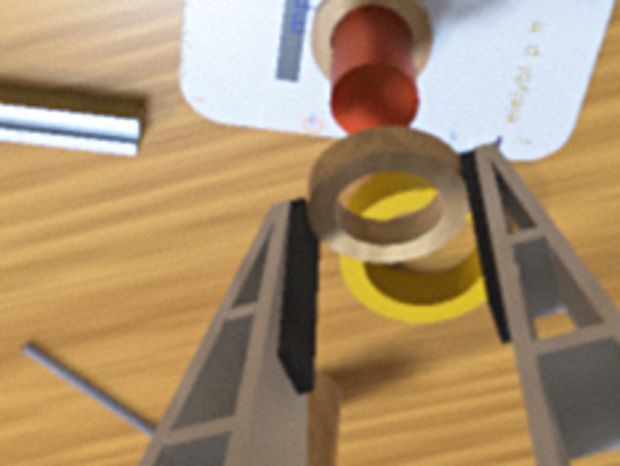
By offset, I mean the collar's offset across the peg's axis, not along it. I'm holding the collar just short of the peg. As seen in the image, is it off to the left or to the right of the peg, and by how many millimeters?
To the right, 1.4 mm
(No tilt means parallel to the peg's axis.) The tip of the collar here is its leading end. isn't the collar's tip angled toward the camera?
yes
